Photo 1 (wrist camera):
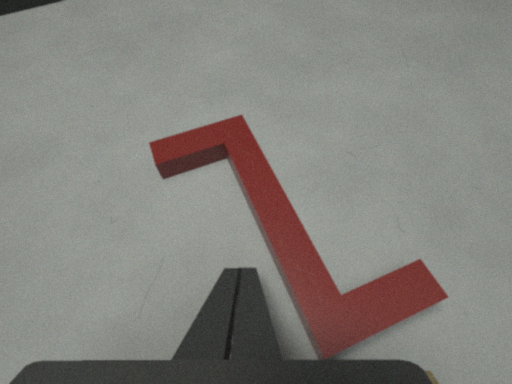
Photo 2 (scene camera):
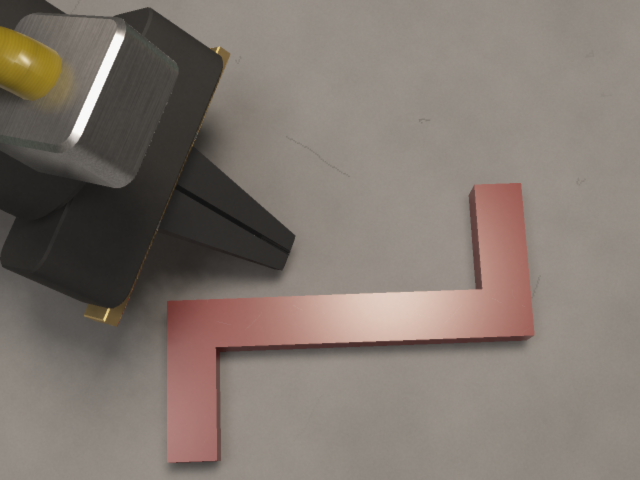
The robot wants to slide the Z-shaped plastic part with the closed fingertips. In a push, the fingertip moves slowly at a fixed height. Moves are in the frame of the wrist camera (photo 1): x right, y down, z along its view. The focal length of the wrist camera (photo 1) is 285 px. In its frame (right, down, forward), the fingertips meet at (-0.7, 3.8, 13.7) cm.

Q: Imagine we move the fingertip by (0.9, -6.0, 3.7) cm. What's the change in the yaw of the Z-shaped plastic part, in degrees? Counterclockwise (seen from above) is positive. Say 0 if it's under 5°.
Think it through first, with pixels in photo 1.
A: The push goes from (240, 271) to (258, 156).
In photo 1, it goes mostly up.
The center of mass is at (272, 213).
The push's line passes left of the center of mass.
Pushing up, left of the center of mass, turns it clockwise.
Answer: -12

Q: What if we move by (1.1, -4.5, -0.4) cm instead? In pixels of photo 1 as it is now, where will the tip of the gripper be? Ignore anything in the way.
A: (263, 176)

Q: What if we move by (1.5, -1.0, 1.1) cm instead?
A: (271, 245)
